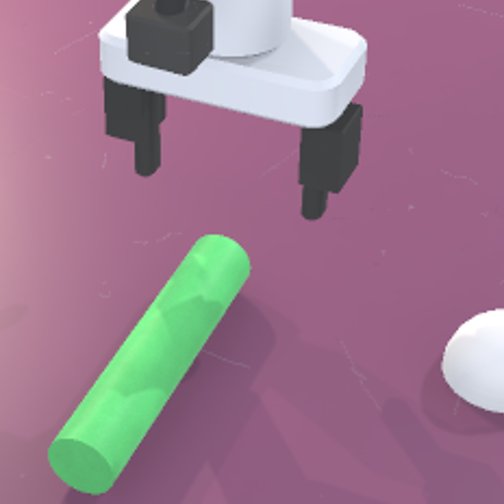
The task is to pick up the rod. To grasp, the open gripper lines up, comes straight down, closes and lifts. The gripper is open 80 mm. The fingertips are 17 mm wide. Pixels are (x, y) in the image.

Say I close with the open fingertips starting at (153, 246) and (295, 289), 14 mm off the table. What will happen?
It's held firmly, and lifts cleanly.
